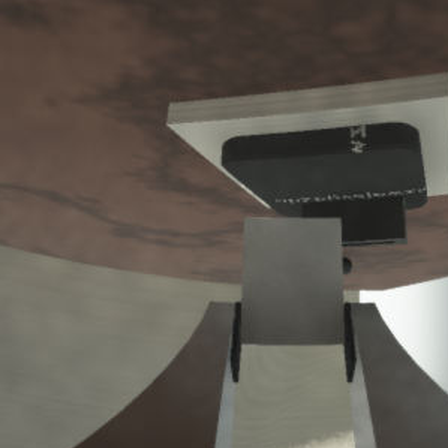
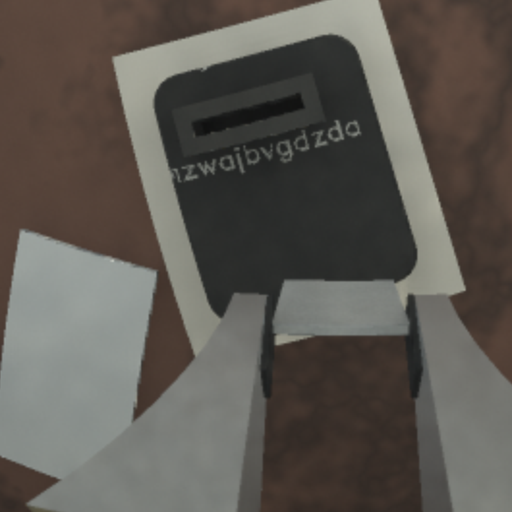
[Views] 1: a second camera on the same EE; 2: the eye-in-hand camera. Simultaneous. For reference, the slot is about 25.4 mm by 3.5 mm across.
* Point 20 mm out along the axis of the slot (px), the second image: (236, 112)
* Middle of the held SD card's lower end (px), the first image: (292, 218)
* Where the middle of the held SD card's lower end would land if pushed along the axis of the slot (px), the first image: (292, 217)
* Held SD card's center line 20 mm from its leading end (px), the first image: (292, 297)
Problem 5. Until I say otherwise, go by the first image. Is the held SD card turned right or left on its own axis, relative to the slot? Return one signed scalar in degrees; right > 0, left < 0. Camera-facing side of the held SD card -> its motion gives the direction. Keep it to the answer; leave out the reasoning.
+17
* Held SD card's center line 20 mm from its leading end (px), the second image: (340, 311)
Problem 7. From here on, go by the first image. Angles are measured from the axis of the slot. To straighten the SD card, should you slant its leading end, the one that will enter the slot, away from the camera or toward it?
toward
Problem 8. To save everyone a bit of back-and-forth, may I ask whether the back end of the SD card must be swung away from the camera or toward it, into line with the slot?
Away
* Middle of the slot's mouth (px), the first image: (355, 244)
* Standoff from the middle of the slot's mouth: 0.0004 m
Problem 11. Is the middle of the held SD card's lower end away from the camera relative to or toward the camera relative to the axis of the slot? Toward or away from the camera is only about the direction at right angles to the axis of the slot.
Toward
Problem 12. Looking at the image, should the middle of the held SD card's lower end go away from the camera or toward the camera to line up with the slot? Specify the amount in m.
0.0395 m away
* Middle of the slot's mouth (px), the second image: (247, 115)
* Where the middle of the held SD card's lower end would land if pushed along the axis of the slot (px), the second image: (339, 284)
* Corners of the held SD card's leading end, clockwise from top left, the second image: (284, 279), (393, 280), (393, 288), (284, 288)
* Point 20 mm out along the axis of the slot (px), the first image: (355, 305)
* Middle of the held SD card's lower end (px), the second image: (339, 285)
